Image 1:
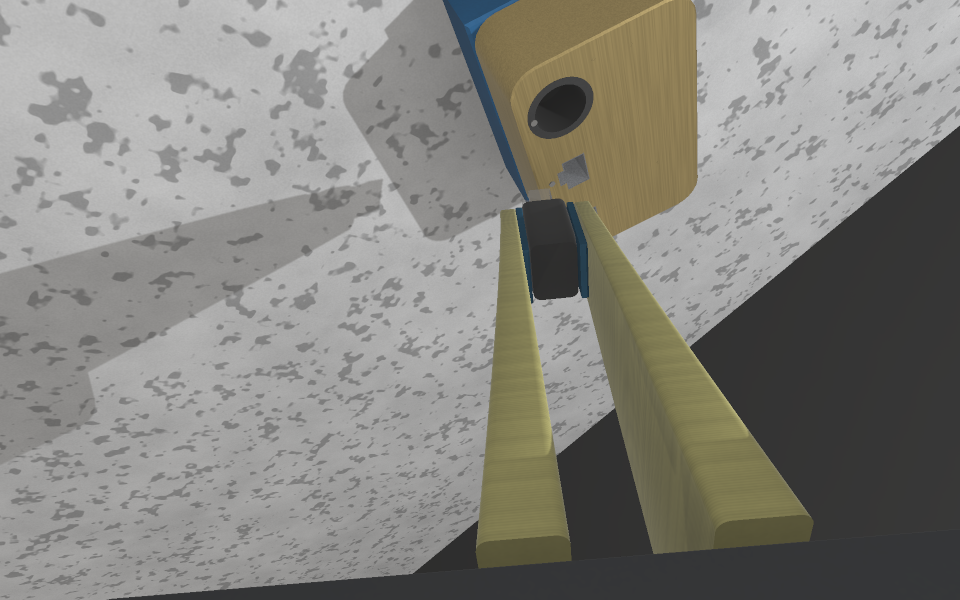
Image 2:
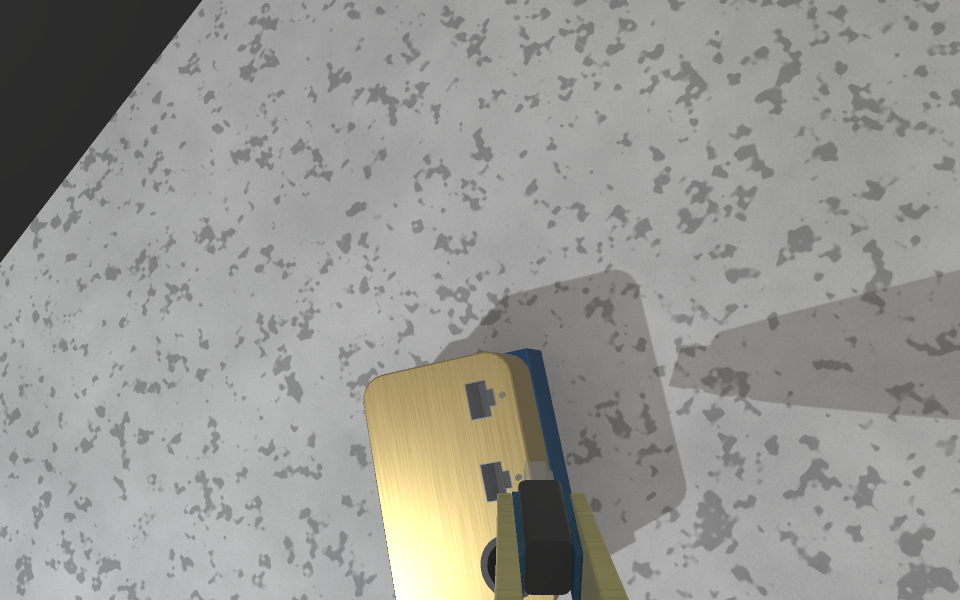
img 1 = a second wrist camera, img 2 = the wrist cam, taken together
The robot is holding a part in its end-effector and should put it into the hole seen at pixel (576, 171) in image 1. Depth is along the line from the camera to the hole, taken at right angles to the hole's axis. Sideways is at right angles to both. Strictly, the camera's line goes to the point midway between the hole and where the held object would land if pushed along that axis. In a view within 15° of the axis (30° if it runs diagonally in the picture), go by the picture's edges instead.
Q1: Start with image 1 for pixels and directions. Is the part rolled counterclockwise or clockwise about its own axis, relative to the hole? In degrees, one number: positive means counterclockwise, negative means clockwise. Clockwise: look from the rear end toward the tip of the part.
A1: -15

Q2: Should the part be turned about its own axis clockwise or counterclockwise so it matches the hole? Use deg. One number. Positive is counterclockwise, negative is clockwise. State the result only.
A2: 15

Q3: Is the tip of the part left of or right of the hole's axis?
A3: left

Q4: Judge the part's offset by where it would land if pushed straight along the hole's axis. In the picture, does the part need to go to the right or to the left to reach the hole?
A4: It needs to go to the right.

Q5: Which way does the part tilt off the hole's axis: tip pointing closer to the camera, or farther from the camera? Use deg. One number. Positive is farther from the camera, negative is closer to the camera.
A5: 28

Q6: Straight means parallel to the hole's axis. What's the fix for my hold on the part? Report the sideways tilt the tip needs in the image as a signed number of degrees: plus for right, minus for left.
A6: -6°

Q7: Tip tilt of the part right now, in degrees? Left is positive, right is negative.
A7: -6°
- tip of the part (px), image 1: (539, 206)
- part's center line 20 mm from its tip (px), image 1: (546, 233)
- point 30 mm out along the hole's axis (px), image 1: (619, 237)
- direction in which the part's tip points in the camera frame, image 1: [-0.01, -0.52, 0.85]
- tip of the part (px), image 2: (534, 476)
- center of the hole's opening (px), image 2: (494, 481)
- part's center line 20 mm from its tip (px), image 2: (540, 515)
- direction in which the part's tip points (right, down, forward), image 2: [0.00, -0.29, 0.96]
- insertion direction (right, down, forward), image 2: [0.30, 0.11, 0.95]
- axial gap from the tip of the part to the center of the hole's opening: 6 mm
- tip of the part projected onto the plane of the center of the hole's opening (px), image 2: (538, 474)
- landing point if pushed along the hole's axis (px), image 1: (532, 193)

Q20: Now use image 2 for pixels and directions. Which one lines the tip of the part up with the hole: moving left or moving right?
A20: left

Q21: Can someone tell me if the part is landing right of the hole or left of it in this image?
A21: It's landing right of it.
